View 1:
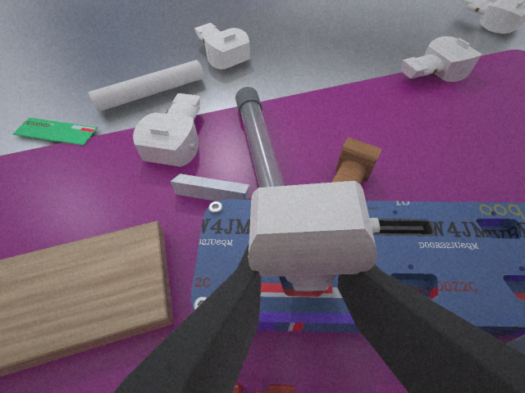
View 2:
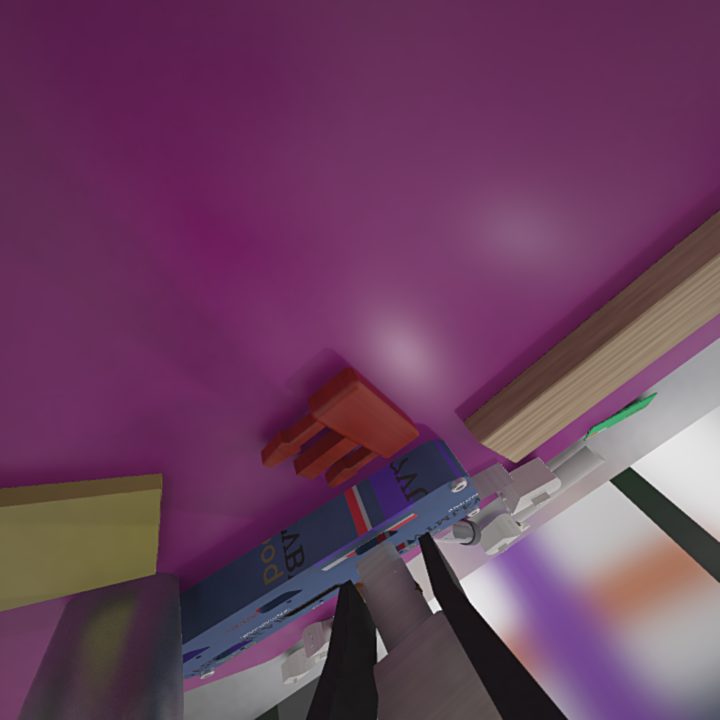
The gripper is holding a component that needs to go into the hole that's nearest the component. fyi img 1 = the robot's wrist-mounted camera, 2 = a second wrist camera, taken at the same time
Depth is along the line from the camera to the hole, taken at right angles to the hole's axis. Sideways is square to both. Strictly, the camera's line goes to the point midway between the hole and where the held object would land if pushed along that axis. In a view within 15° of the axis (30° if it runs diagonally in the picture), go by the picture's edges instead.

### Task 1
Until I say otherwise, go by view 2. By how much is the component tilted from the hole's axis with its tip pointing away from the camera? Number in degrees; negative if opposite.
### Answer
2
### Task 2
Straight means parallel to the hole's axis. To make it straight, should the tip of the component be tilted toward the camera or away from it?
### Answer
The tip should be tilted 2° toward the camera.
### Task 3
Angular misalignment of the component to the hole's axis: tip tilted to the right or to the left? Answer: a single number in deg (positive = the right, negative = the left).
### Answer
-7
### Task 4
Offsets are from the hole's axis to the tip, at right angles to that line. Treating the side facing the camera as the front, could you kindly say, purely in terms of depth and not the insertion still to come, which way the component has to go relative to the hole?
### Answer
Toward the front
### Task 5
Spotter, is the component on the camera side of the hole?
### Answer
No
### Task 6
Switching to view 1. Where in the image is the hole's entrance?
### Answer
(302, 283)
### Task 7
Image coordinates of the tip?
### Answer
(310, 281)
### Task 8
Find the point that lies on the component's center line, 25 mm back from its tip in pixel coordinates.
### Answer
(309, 255)
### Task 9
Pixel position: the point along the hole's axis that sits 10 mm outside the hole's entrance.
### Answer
(305, 275)
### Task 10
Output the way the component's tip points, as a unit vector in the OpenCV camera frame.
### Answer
[0.15, 0.57, 0.81]
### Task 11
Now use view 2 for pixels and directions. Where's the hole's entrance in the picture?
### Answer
(374, 542)
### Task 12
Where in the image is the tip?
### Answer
(371, 554)
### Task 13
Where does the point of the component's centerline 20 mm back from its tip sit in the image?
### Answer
(401, 614)
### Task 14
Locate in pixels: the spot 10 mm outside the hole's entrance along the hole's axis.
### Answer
(385, 570)
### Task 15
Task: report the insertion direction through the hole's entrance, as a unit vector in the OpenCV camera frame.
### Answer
[-0.36, -0.61, 0.71]
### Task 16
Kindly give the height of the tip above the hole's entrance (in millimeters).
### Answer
3.1 mm
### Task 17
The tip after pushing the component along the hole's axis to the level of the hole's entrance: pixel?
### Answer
(368, 545)
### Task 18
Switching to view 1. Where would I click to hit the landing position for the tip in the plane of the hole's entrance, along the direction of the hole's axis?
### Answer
(309, 283)
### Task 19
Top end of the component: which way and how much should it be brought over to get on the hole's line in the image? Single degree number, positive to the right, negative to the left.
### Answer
7°
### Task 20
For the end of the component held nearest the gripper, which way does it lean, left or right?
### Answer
left
